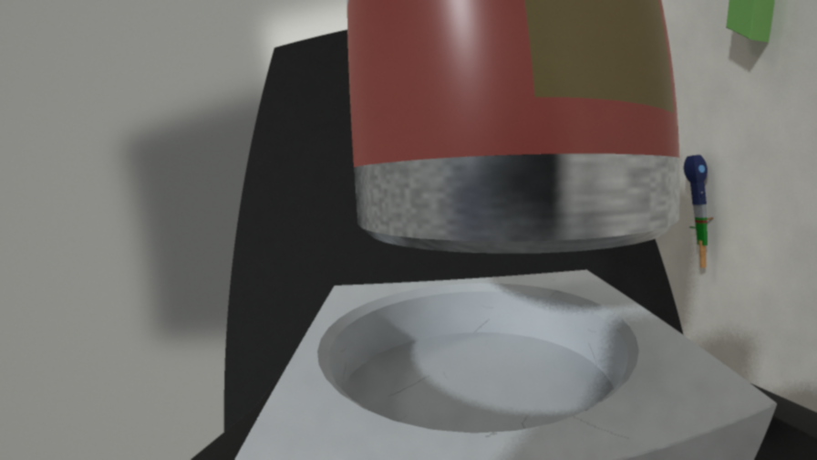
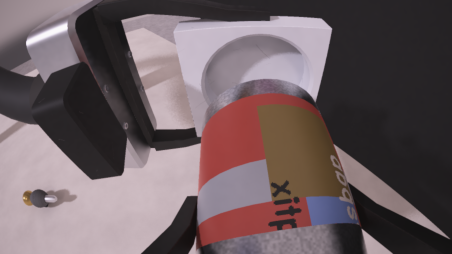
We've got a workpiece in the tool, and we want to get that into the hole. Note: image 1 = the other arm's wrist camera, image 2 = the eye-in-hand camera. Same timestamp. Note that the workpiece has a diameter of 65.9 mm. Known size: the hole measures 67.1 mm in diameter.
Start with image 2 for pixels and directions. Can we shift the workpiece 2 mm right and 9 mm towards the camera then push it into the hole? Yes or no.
Yes. It's already straight, so go ahead.
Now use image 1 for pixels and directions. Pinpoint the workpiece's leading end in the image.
(518, 221)
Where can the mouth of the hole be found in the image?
(478, 331)
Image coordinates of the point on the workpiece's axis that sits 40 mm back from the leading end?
(507, 34)
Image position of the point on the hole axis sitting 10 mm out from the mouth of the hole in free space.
(478, 289)
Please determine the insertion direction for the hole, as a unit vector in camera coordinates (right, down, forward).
[0.05, 0.98, 0.19]
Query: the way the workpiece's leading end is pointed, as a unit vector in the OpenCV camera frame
[0.06, 0.98, 0.16]
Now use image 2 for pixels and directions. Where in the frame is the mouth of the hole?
(258, 86)
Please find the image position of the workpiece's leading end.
(261, 125)
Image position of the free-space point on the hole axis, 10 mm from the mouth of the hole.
(260, 96)
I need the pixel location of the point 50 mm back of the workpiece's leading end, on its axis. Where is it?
(274, 208)
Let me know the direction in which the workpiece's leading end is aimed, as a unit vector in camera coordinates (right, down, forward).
[-0.03, -0.74, 0.67]
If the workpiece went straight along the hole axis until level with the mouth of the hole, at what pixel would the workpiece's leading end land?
(257, 97)
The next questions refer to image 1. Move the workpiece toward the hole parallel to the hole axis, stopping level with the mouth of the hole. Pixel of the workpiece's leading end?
(516, 329)
